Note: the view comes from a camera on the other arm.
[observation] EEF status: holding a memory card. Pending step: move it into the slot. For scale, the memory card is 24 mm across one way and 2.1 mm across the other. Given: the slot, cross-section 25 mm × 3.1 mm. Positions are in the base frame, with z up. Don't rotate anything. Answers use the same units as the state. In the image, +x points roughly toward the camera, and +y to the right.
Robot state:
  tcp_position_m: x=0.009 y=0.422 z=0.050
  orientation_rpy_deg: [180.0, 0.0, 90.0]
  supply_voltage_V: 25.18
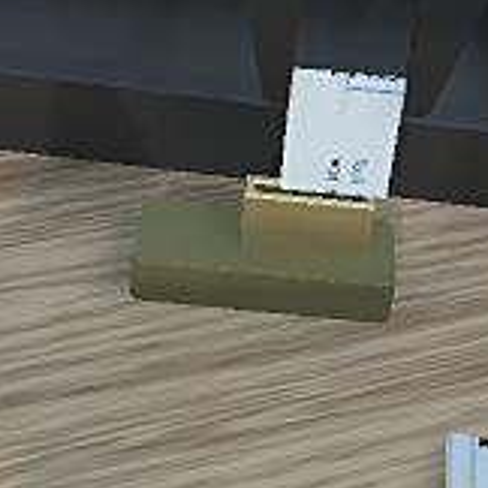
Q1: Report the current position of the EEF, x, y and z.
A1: x=0.009 y=0.422 z=0.050
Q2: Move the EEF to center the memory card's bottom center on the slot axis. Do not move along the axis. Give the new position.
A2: x=0.009 y=0.417 z=0.050
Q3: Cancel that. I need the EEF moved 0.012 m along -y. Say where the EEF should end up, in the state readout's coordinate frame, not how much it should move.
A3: x=0.009 y=0.410 z=0.050
